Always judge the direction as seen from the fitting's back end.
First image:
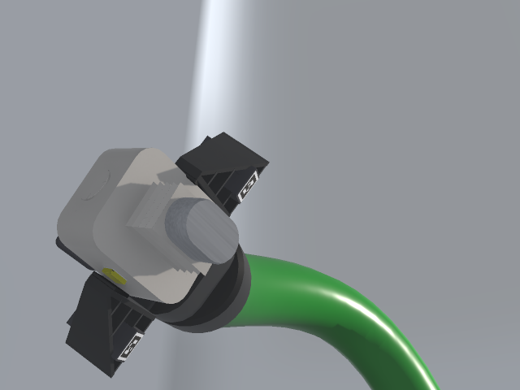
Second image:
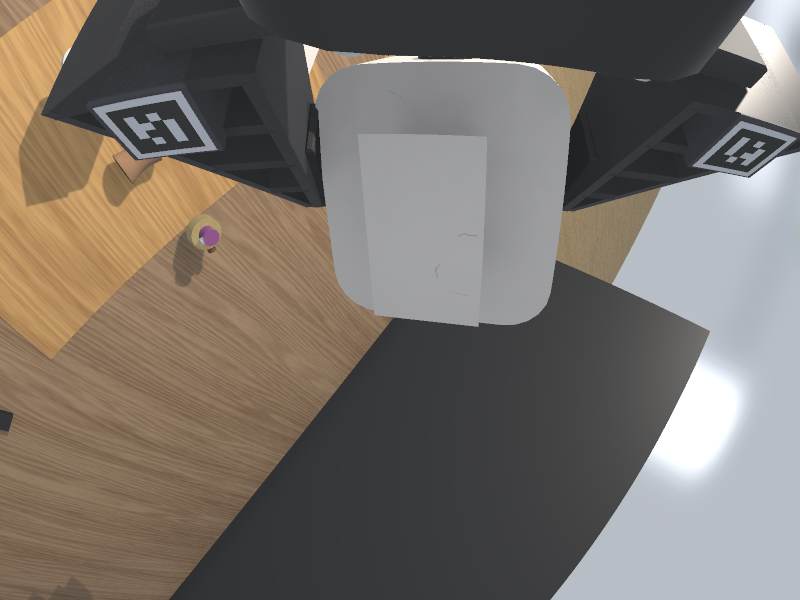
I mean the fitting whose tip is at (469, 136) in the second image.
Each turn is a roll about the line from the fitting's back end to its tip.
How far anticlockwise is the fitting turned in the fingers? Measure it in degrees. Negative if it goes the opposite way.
3
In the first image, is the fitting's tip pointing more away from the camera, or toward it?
toward
